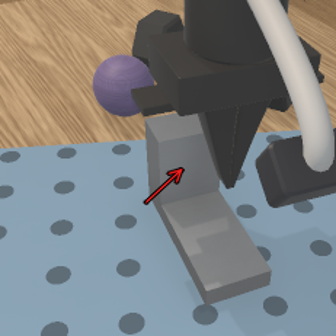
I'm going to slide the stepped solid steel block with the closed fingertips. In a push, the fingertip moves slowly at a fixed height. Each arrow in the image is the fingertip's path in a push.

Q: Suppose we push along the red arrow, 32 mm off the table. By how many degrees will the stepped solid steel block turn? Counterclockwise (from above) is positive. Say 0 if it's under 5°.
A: -29
